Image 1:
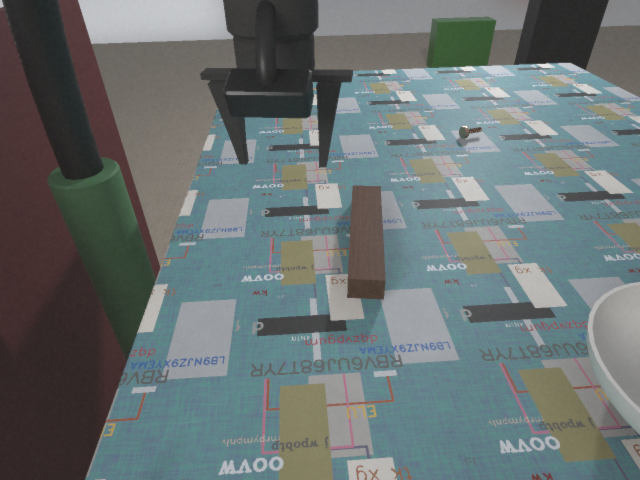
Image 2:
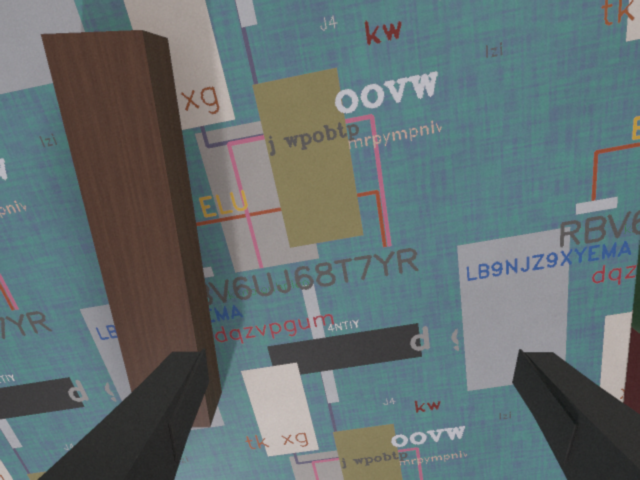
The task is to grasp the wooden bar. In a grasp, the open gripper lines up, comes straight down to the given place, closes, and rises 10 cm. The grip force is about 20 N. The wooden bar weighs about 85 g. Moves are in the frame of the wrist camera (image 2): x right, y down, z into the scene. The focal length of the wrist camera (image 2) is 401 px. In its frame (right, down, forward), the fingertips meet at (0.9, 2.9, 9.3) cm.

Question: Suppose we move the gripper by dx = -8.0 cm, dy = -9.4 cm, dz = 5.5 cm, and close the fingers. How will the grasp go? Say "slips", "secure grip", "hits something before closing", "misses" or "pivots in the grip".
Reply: secure grip
